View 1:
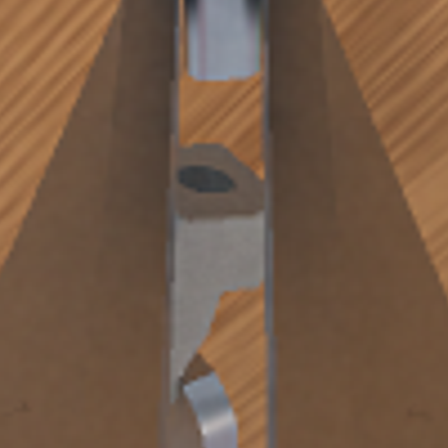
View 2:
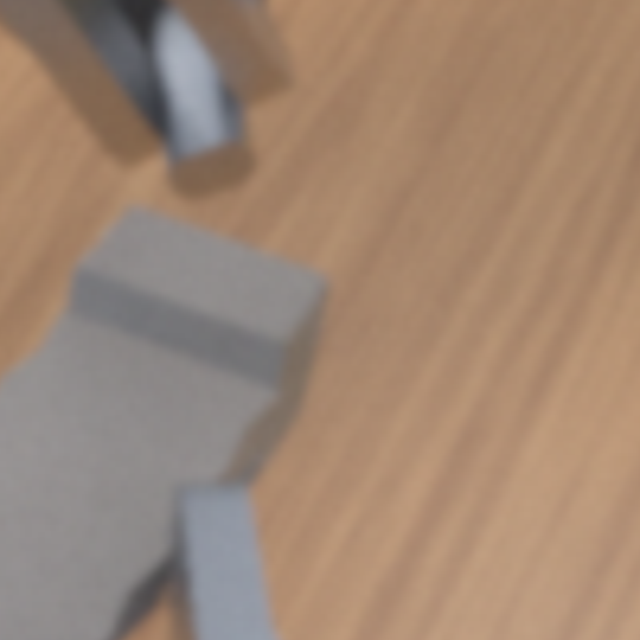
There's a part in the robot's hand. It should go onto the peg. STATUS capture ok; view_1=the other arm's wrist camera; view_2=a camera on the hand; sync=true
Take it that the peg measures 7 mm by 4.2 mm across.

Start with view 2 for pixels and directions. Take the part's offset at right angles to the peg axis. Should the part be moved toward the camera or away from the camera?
toward the camera

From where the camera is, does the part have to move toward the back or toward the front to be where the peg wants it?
front

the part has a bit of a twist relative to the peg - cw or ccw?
cw

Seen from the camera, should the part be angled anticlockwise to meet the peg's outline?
Yes

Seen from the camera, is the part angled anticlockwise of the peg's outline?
No

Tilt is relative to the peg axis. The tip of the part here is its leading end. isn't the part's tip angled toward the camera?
no

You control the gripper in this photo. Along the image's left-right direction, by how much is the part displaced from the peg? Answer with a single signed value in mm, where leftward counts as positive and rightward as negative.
+1 mm

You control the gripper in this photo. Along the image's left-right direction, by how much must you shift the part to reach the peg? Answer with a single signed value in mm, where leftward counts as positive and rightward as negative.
-1 mm

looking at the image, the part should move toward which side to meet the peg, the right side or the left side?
the right side

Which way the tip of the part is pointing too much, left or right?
It points too much to the right.

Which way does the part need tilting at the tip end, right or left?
Left

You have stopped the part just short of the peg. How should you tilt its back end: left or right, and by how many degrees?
Right, 26°
